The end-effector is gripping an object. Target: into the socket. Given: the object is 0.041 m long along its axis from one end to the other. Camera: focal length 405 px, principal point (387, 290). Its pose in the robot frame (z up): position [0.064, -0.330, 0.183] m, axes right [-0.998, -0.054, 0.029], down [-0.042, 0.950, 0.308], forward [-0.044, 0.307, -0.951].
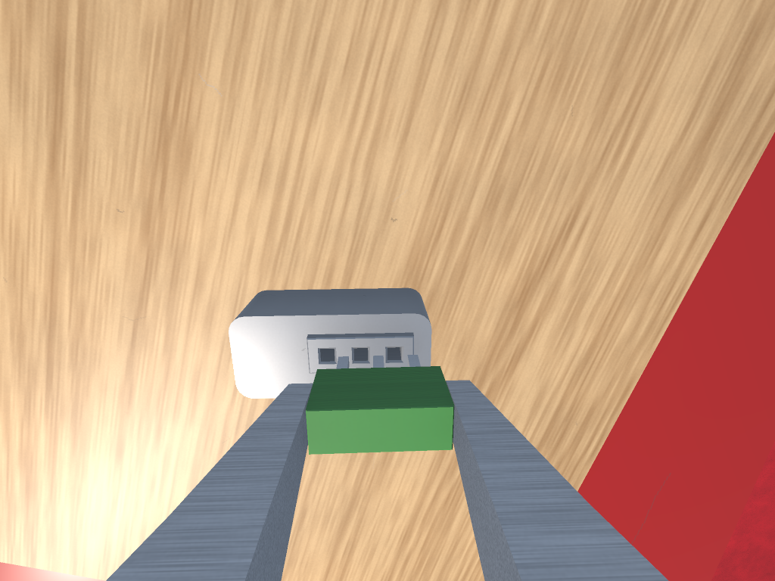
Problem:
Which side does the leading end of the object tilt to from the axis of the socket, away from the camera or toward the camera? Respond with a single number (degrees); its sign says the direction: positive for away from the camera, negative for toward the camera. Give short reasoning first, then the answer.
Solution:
If it were straight, the object would be seen about 28° from end-on
It's seen about 25° from end-on
Its rear end leans 28 - 25 = 3° toward the camera, so its leading end points away from the camera
Final answer: 3
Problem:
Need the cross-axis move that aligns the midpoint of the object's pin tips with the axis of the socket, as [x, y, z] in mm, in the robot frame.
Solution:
[6.2, 0.2, 0.0]
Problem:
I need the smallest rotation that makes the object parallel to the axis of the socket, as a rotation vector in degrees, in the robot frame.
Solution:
[-2, 0, 0]
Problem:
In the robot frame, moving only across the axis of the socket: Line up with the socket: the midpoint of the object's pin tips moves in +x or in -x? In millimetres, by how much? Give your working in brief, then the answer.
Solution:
Move right ≈ -6.2 mm, along [-1.00, -0.02, 0.00]
Move away from the camera ≈ 0.1 mm, along [-0.02, 1.00, 0.00]
x: -6.2 × -1.0 + 0.1 × -0.02 = 6.2 mm
Final answer: +x, 6.2 mm
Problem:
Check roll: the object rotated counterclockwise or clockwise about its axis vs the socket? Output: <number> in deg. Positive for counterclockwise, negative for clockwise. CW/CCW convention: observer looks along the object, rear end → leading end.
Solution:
0
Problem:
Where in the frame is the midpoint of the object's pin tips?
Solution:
(378, 360)
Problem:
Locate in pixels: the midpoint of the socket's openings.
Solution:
(361, 355)
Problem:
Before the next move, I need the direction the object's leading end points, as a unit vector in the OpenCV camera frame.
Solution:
[-0.04, -0.27, 0.96]
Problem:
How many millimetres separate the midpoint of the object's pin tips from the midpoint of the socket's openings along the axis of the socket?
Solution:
3.7 mm
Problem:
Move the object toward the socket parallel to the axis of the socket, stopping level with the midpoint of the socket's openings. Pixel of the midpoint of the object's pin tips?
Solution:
(378, 355)
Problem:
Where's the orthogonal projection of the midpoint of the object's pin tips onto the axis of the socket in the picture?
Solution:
(360, 360)
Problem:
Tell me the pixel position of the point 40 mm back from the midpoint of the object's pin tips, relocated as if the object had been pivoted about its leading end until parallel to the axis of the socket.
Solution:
(379, 434)
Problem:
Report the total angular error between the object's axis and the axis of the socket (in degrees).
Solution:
2 degrees
